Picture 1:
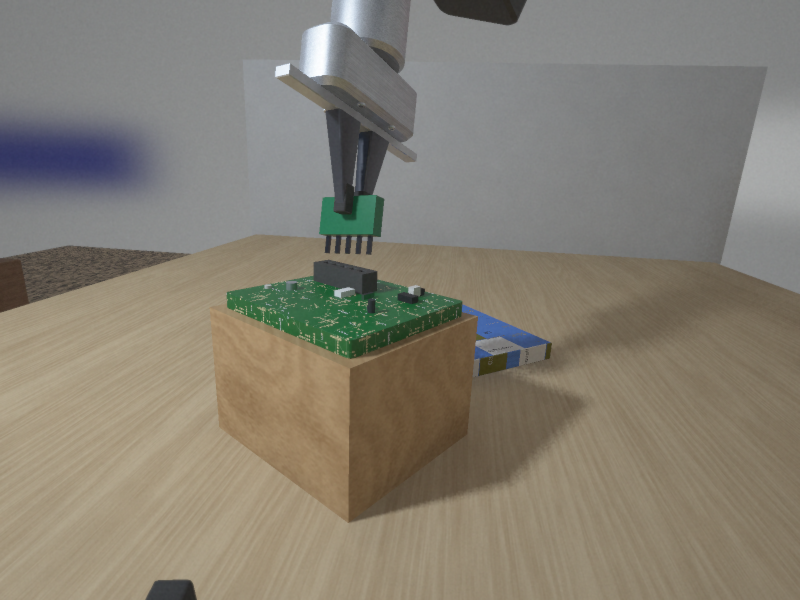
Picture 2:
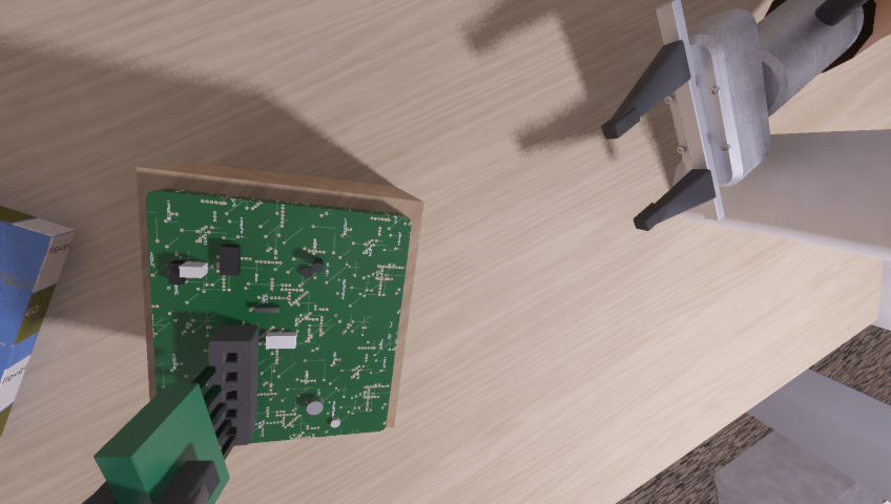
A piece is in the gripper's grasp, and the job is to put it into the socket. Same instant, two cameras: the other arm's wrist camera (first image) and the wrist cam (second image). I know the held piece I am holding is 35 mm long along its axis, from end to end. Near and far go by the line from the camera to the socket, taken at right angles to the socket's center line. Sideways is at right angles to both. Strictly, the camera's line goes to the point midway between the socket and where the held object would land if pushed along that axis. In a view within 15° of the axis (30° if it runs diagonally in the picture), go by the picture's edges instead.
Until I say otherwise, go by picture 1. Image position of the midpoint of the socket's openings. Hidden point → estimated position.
(344,266)

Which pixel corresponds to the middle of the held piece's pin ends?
(347,253)

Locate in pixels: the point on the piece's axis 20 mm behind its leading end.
(350,221)

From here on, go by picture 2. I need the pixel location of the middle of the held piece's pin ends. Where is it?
(223,405)

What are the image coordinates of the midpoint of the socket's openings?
(230,395)

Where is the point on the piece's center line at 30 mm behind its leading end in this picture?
(156,493)

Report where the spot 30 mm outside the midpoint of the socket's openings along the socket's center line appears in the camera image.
(199,462)

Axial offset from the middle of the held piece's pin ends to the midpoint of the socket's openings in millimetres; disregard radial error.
8 mm

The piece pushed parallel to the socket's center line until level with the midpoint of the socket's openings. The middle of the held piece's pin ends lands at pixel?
(230,389)

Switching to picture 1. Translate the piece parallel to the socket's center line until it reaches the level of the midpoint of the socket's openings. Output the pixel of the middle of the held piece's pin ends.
(347,267)

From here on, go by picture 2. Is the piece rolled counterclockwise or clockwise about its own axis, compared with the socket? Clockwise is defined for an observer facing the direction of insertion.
counterclockwise

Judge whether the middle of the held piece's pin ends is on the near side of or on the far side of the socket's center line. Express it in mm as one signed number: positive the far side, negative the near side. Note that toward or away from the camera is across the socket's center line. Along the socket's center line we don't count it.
-2

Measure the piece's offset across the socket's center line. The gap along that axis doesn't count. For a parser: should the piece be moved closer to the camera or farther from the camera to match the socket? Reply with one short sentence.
It should be moved farther from the camera.

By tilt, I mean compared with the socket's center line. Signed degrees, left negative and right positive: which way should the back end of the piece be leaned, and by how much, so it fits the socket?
+11°

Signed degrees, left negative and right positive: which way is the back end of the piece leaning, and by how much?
-11°

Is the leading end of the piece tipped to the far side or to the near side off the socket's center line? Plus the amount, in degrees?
near side, 13°
